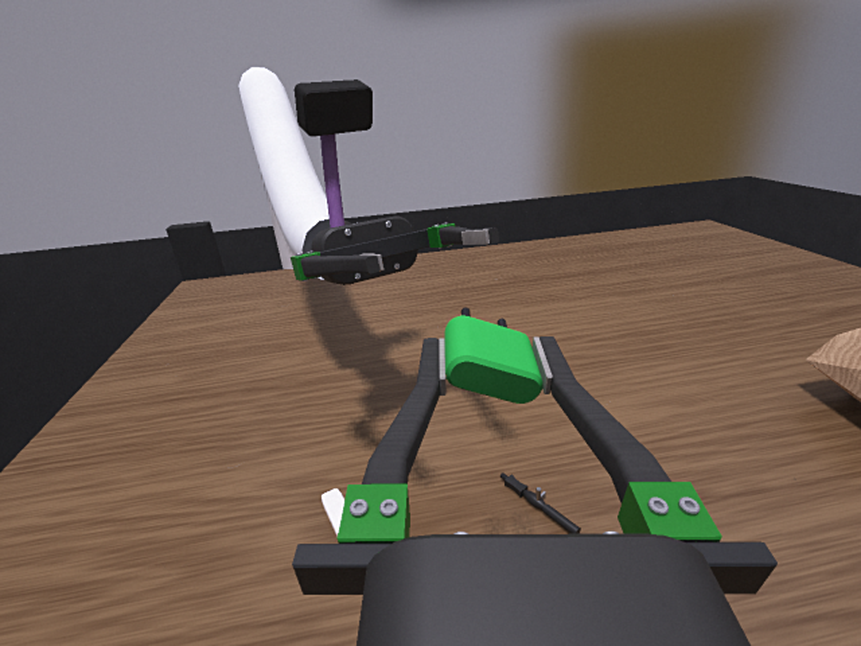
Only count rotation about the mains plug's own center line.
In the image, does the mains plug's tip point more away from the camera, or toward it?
away
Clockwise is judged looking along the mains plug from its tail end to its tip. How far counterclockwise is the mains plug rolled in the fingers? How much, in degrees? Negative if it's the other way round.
-20.4
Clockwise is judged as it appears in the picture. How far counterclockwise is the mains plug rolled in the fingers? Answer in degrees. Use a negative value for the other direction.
-20.4
